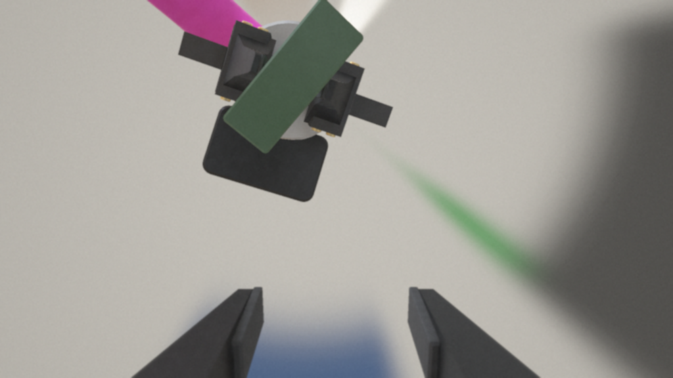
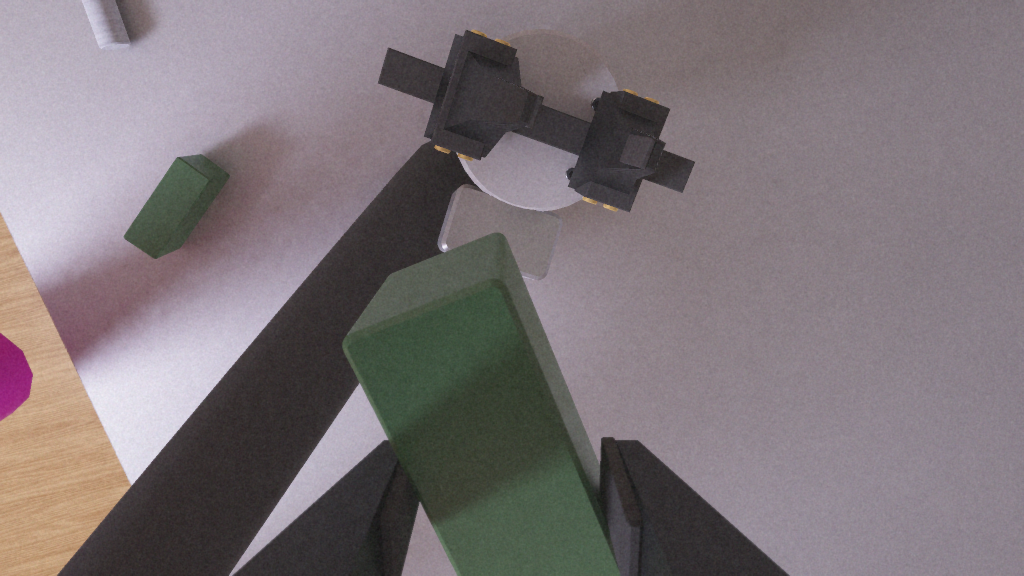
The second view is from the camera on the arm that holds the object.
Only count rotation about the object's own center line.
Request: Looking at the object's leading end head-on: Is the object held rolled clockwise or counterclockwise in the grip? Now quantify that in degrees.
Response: Clockwise, 22 deg

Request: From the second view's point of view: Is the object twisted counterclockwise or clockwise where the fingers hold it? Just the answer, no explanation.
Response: Counterclockwise

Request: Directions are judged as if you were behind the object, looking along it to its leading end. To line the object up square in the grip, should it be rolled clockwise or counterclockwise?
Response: Clockwise

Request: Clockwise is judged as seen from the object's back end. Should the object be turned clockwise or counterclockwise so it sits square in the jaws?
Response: Clockwise
